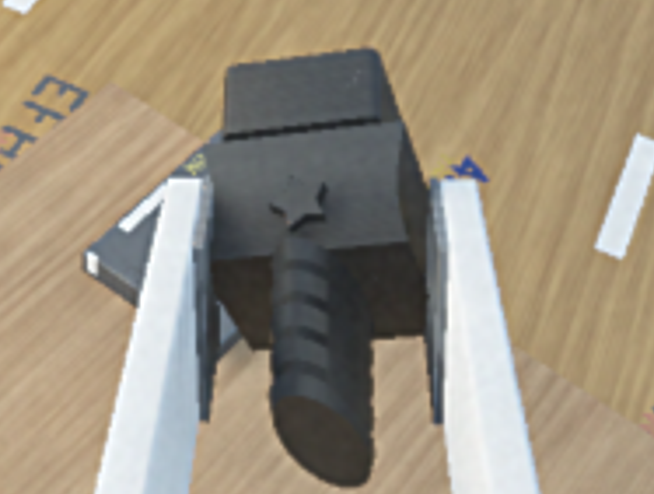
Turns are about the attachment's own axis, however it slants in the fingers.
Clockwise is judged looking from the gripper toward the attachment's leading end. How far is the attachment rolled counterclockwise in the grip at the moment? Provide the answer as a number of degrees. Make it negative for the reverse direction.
13
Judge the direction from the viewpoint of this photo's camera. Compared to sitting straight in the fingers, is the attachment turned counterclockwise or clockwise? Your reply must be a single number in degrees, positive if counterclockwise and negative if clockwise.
13
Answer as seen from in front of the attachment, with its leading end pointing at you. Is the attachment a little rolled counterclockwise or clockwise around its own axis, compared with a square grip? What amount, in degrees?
Clockwise, 13°
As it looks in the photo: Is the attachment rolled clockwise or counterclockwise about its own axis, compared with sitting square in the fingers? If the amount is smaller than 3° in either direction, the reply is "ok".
Counterclockwise
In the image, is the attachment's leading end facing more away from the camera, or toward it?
Away
